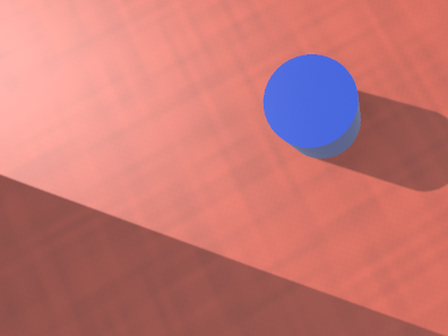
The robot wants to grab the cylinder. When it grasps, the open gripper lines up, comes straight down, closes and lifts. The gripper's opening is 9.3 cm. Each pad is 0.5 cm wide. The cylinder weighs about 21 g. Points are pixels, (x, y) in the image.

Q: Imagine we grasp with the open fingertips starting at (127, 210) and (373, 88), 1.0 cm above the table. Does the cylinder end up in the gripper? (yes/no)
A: yes
